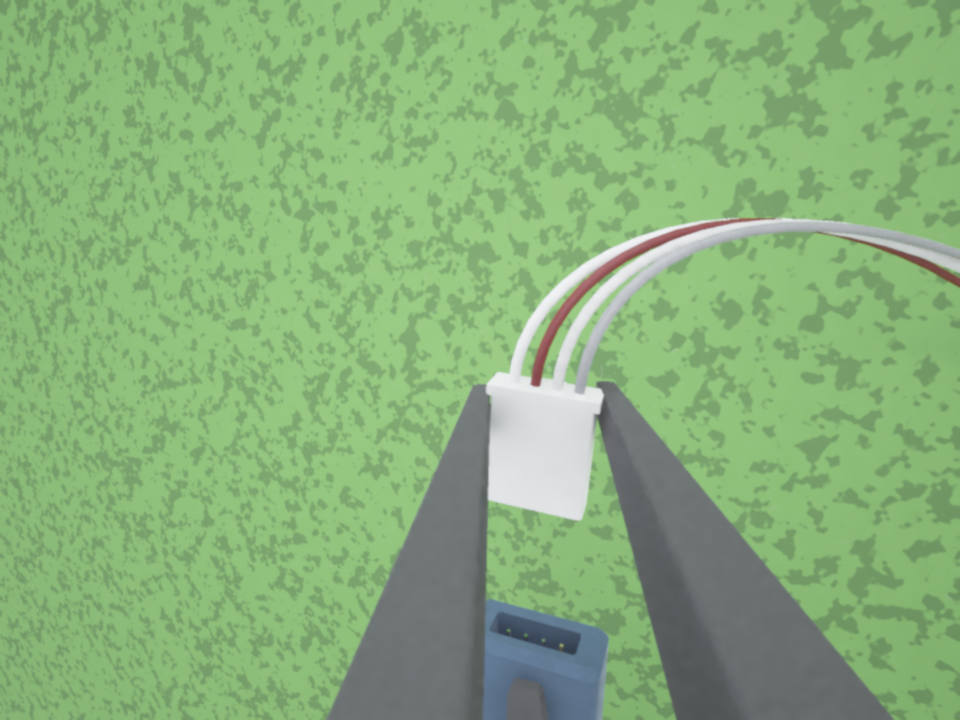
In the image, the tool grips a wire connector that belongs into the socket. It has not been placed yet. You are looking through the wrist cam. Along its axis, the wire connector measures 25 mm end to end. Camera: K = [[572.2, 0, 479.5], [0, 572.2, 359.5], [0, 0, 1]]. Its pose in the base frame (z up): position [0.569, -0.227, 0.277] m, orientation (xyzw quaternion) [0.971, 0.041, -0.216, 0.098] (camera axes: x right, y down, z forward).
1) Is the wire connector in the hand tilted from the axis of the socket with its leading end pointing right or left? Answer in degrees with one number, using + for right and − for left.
-3
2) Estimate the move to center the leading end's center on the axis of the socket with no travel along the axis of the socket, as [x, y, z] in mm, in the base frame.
[-0.8, 0.3, -5.9]
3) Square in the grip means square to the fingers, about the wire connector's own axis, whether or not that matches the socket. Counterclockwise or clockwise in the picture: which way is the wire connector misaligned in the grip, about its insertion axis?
clockwise
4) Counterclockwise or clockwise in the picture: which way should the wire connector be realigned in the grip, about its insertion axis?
counterclockwise
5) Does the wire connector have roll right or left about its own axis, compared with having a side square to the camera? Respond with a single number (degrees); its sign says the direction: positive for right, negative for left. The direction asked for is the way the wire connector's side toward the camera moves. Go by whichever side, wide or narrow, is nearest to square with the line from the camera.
-10
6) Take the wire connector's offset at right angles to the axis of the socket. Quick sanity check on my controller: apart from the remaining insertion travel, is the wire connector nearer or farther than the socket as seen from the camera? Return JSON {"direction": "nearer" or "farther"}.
{"direction": "nearer"}
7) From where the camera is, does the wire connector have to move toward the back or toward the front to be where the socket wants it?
back
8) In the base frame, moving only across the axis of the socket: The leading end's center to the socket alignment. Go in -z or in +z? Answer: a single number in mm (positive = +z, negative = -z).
-5.9
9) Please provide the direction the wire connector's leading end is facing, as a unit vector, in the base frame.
[-0.07, -0.99, -0.11]
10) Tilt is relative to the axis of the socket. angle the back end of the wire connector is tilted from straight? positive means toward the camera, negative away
+4°
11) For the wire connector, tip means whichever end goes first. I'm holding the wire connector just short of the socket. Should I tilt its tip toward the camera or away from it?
Toward the camera.
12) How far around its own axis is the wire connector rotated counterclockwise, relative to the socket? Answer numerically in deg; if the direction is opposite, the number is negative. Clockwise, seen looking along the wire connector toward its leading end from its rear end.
3
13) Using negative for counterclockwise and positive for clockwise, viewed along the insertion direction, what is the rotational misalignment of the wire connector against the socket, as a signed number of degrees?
-3°
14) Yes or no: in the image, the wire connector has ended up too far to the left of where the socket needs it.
Yes
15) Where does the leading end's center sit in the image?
(535, 501)
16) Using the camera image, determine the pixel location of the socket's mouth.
(534, 632)
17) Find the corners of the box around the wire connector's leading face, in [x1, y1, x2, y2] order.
[484, 483, 586, 522]
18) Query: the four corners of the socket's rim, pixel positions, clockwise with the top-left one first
(498, 611), (582, 633), (575, 655), (488, 630)
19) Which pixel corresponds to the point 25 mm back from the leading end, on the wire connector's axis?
(546, 388)
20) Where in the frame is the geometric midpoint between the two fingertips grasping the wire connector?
(542, 395)
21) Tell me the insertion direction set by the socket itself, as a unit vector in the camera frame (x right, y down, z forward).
[-0.01, 0.97, 0.26]
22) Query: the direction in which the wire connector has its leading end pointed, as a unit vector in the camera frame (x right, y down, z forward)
[-0.05, 0.94, 0.33]
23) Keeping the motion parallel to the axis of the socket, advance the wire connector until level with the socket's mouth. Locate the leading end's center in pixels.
(528, 650)
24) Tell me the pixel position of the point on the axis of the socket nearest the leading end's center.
(541, 488)
